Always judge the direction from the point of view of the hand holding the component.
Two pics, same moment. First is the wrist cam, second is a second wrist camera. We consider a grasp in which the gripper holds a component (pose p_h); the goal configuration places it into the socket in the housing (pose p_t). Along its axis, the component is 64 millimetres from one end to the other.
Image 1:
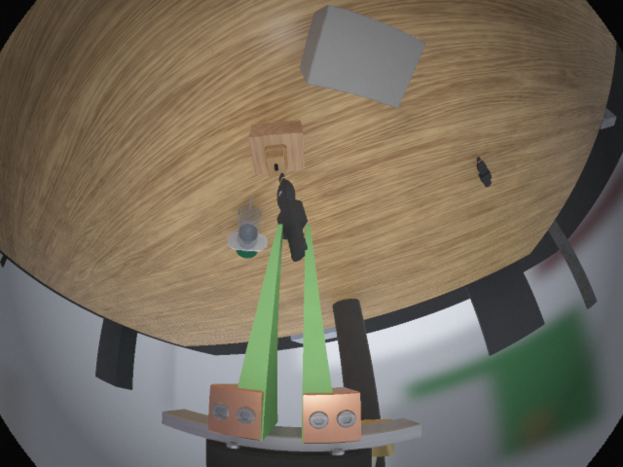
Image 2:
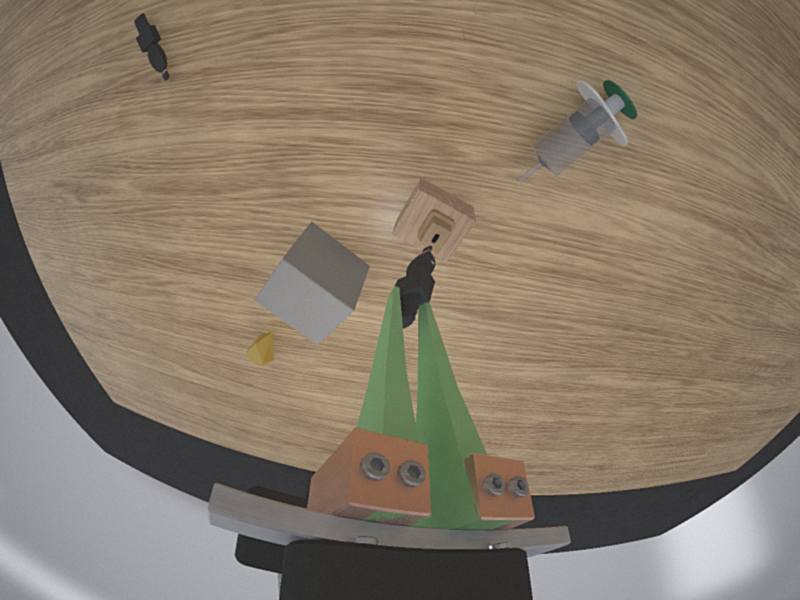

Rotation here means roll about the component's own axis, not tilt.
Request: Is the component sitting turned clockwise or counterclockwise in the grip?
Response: Clockwise
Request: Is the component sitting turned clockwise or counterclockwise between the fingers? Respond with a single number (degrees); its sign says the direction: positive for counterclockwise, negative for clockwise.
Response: -29
